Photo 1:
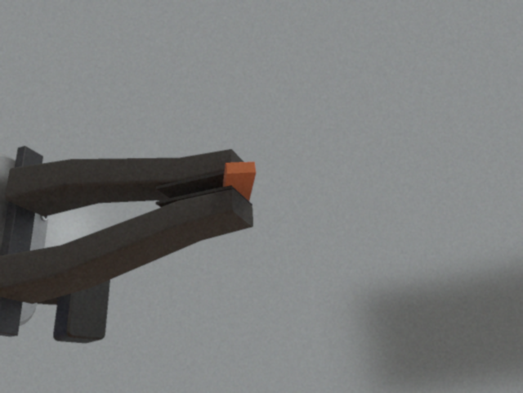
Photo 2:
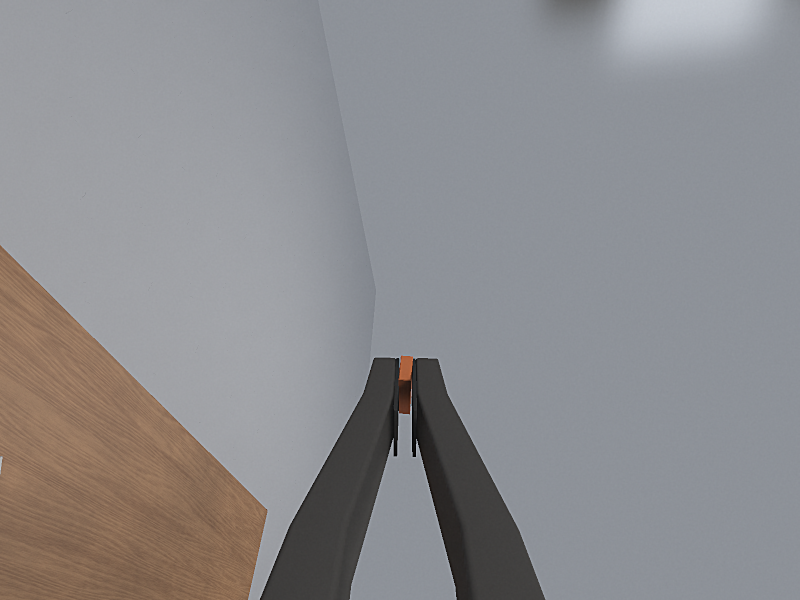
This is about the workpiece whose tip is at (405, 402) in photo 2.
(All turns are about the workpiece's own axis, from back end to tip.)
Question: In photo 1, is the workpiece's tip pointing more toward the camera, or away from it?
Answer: Toward
